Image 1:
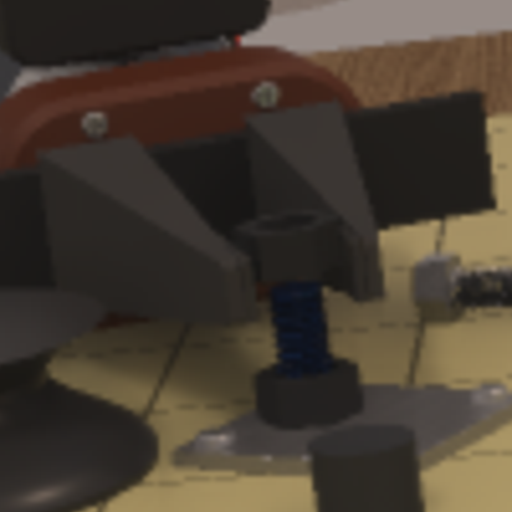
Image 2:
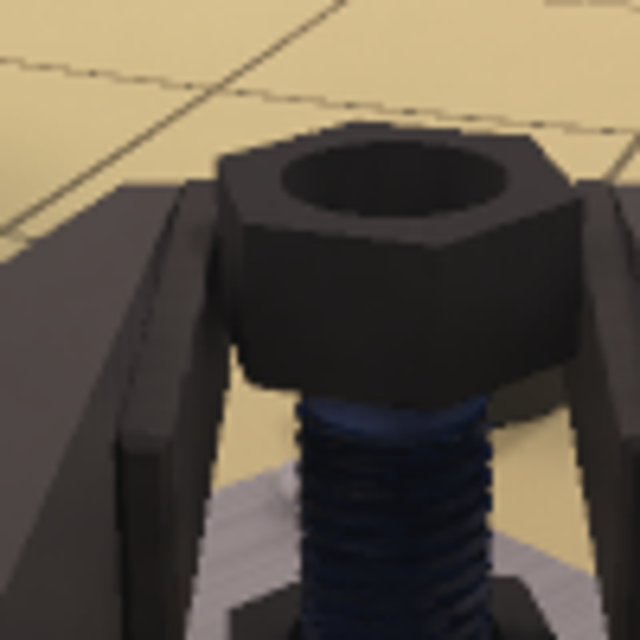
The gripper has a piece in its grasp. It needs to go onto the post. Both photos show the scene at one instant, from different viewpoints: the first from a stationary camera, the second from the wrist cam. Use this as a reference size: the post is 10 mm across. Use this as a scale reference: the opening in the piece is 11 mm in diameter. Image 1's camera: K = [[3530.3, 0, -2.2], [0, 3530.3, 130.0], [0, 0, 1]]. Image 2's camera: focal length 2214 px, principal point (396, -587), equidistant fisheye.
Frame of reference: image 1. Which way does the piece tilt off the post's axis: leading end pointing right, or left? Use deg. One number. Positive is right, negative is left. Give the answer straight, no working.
0
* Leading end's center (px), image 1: (292, 270)
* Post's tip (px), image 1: (294, 287)
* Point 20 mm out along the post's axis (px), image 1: (280, 174)
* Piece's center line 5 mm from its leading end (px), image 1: (288, 242)
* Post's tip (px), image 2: (394, 392)
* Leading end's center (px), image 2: (395, 338)
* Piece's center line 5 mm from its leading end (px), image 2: (395, 244)
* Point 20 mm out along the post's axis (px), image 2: (393, 9)
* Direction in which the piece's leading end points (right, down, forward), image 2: [0.00, 1.00, 0.00]
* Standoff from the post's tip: 3.0 mm
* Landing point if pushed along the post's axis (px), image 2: (395, 392)
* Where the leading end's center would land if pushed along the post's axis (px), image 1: (294, 287)
